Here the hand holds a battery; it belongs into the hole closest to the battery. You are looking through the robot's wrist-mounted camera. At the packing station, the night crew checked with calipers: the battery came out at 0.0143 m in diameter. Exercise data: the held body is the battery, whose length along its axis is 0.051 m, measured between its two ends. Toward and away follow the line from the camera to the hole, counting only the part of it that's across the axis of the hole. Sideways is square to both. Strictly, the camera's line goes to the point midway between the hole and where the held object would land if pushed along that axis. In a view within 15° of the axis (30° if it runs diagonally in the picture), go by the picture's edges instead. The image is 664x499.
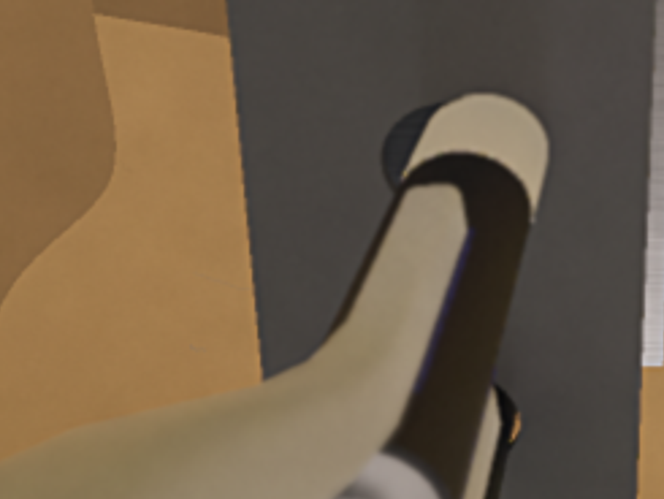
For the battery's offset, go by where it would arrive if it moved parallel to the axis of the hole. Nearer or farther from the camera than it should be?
nearer
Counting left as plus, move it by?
3.2 mm
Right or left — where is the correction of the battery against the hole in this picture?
Left
